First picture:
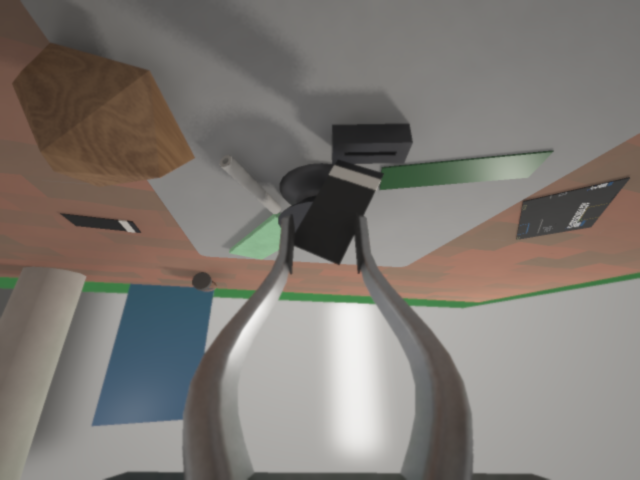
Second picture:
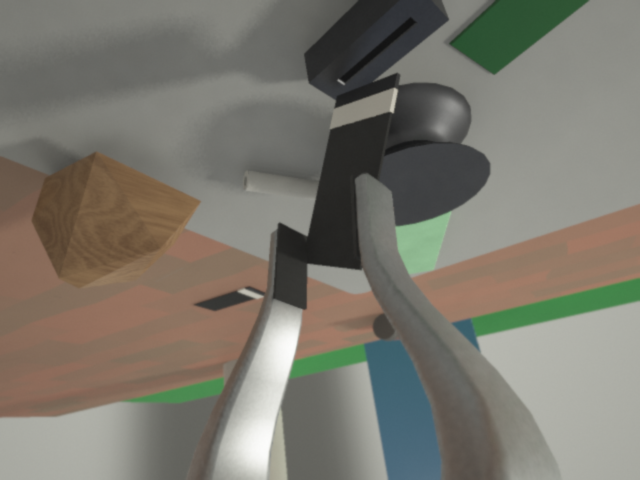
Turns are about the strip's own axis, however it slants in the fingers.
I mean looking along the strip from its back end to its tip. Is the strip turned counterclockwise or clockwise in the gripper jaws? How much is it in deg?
5 degrees counterclockwise
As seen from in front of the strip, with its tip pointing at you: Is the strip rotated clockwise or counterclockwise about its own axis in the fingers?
clockwise
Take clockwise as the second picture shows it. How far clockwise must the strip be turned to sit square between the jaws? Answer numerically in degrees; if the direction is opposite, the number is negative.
+5
